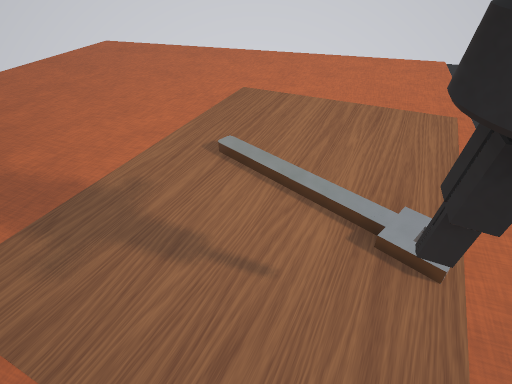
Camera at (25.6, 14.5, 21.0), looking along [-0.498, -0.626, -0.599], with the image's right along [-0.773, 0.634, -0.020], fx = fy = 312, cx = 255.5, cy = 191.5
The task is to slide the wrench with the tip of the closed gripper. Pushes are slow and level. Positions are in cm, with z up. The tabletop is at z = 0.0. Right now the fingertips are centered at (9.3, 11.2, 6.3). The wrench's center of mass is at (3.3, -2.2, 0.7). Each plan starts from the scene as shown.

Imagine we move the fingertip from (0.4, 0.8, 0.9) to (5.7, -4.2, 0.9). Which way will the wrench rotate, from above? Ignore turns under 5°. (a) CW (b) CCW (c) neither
c

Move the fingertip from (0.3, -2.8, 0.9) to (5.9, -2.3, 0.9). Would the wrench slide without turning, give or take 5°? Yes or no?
No
